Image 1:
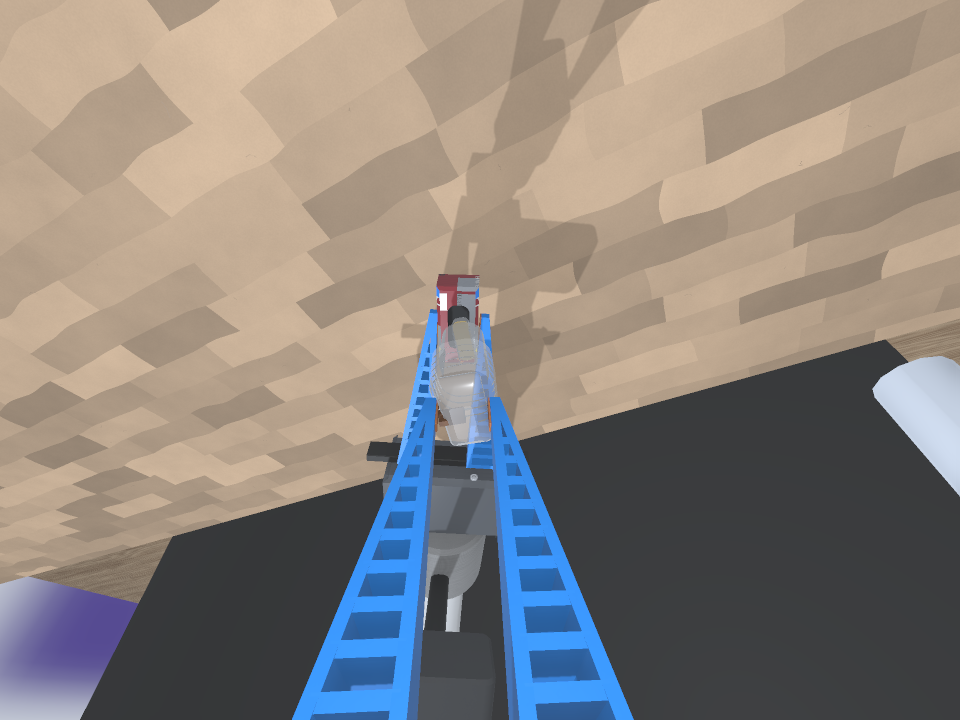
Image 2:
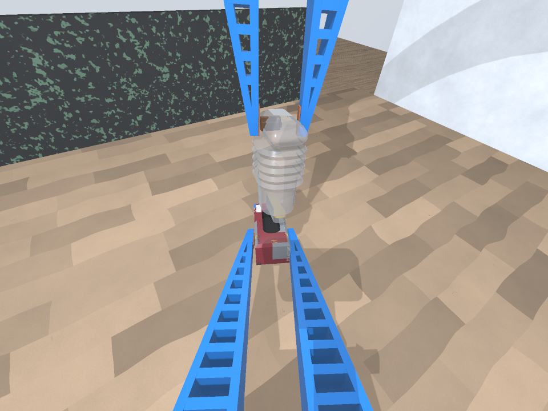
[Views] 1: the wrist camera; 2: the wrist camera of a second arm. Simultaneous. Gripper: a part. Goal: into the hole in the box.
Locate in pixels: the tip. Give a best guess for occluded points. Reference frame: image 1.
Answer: (464, 335)

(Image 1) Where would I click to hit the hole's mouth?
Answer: (458, 327)

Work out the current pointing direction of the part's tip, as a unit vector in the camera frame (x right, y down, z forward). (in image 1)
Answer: [-0.05, -0.59, 0.81]

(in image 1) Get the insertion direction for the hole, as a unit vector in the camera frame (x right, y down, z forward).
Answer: [-0.01, -0.57, 0.82]

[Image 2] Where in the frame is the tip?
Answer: (275, 212)

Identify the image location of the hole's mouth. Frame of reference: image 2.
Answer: (270, 220)

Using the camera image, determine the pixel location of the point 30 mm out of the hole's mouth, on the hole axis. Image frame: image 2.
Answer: (270, 179)

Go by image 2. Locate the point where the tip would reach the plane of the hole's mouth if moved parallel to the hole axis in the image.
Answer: (275, 220)

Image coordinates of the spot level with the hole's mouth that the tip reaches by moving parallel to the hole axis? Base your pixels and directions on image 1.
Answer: (464, 329)

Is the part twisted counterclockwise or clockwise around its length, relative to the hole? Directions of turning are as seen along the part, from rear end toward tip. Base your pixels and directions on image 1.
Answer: counterclockwise

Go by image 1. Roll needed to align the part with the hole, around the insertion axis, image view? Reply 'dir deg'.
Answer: cw 12

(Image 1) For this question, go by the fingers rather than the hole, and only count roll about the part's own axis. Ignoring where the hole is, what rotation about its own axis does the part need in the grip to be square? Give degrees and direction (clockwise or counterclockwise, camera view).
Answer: 12° clockwise

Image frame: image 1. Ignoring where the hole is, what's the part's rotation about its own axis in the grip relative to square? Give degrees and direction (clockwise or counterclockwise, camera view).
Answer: 12° counterclockwise

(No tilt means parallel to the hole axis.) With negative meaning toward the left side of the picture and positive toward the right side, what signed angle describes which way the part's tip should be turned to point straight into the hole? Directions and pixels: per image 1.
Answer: +2°

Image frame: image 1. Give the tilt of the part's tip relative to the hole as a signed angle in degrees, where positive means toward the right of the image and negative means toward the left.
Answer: -2°

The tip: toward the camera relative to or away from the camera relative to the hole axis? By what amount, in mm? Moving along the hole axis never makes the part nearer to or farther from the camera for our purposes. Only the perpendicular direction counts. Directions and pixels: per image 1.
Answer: away, 0.4 mm

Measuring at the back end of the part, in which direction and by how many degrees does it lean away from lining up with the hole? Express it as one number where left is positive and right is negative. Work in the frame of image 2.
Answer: -2°

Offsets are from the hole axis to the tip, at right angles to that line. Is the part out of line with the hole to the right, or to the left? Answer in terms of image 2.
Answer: right

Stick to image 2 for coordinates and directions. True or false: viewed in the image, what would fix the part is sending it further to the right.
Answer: False
